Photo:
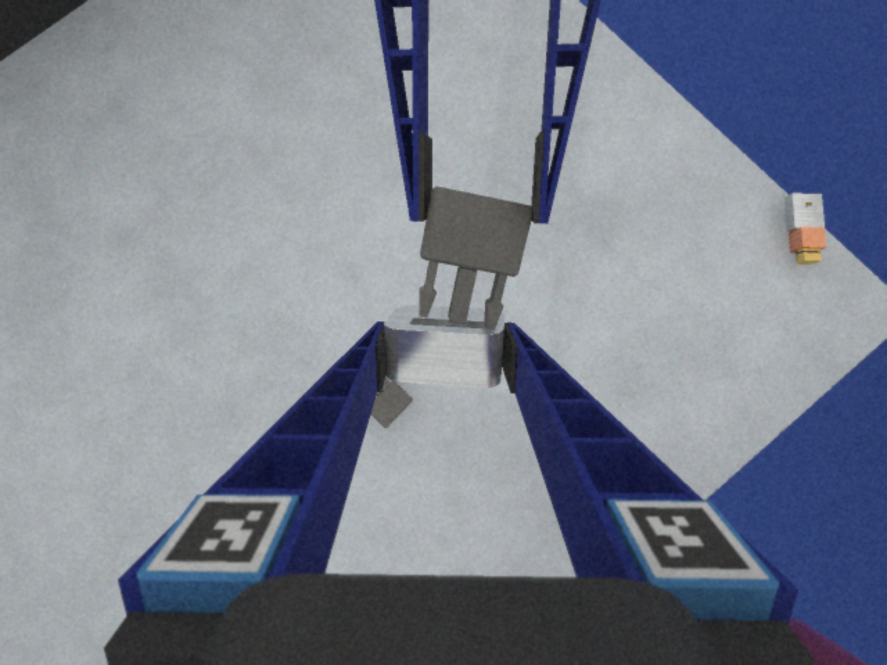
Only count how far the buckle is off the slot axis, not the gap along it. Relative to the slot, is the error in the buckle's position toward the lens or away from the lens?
Toward the lens

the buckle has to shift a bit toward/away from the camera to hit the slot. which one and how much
away, 6.0 mm

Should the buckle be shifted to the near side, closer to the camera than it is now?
No

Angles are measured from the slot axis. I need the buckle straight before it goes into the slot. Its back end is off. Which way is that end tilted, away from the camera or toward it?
Away from the camera.

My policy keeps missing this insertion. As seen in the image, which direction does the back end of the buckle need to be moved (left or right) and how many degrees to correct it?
Left, 11 degrees

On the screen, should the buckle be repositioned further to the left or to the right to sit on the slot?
It should be repositioned further to the left.
